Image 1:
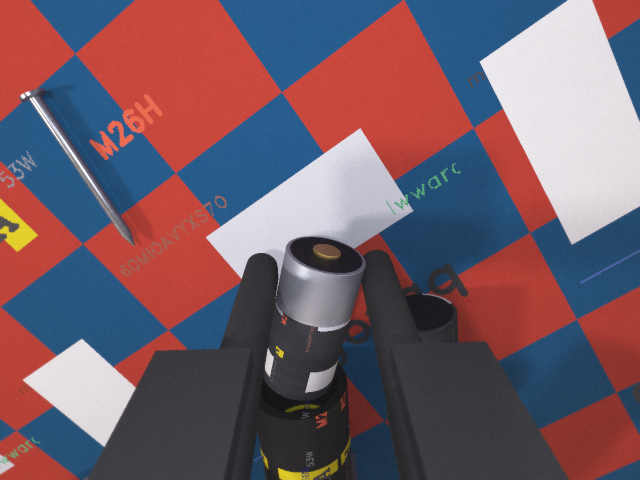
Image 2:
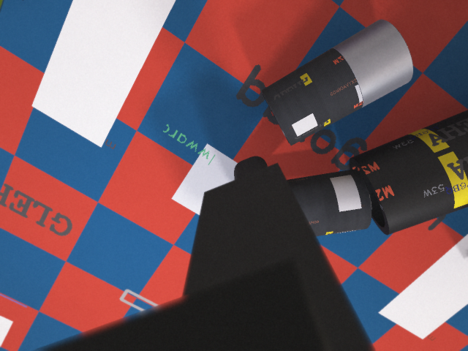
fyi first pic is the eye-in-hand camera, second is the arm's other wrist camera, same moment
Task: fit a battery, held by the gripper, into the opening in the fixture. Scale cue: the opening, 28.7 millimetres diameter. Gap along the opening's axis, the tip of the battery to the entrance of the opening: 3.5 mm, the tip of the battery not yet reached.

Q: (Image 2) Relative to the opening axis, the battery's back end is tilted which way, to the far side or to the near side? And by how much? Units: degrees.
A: Near side, 11°

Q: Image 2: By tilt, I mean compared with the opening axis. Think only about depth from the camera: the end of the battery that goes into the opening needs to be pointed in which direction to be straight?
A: Toward the camera

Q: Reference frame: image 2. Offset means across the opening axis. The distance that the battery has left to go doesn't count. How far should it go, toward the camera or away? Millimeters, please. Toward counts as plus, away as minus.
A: +1.0 mm

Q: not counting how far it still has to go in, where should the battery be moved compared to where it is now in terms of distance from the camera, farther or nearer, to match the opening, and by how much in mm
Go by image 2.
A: nearer, 1.0 mm
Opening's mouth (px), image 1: [299, 382]
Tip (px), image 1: [297, 373]
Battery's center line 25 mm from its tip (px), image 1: [310, 317]
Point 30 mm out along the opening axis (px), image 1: [291, 312]
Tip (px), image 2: [359, 198]
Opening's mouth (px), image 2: [367, 195]
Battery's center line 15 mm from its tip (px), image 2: [324, 204]
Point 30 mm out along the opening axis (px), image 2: [301, 220]
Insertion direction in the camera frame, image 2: [0.90, -0.39, -0.19]
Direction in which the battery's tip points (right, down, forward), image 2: [0.99, -0.16, -0.05]
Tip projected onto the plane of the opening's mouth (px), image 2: [367, 195]
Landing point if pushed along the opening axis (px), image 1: [298, 381]

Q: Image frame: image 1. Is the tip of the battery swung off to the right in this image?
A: No.

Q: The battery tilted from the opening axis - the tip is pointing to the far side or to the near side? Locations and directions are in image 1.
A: Far side

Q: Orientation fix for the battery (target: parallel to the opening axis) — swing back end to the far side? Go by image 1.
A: Yes

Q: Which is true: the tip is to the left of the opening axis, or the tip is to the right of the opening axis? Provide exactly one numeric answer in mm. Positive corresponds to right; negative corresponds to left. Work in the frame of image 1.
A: -0.4

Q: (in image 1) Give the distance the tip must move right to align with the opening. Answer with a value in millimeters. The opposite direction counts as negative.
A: +0.4
